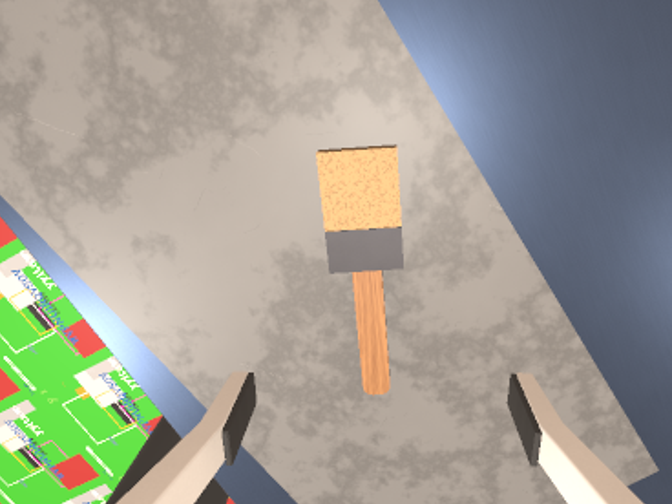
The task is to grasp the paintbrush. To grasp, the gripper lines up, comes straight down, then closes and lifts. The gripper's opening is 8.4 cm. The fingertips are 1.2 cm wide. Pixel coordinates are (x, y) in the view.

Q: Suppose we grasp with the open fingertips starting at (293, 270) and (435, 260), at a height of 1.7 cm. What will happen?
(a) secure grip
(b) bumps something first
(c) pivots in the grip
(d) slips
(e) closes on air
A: e
